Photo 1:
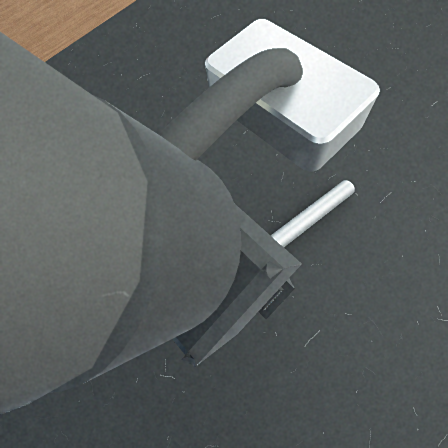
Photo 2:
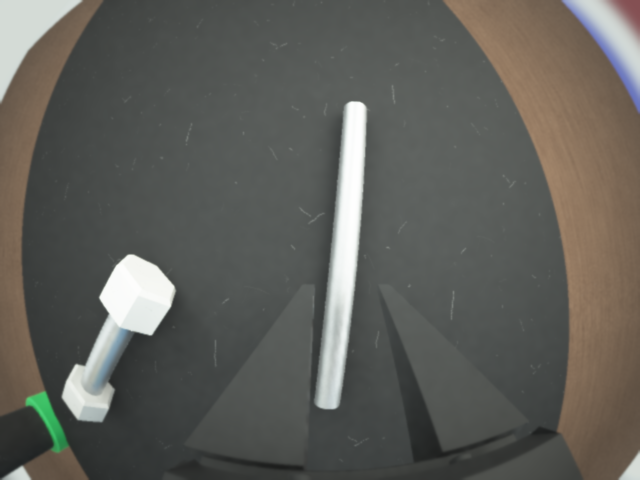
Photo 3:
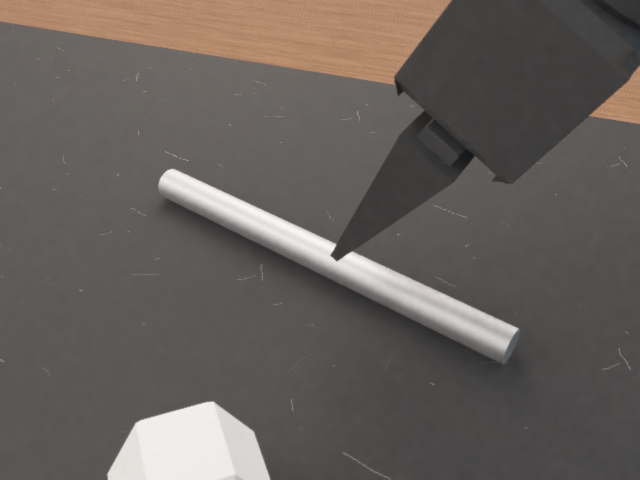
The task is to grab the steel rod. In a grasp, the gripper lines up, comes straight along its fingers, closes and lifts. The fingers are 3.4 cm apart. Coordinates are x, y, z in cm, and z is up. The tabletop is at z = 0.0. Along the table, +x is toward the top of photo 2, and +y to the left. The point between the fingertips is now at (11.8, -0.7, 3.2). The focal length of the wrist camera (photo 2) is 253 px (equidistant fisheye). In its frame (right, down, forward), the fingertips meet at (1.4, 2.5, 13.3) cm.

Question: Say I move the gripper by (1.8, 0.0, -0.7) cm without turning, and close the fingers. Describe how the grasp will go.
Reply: The fingers miss it, and close on air.
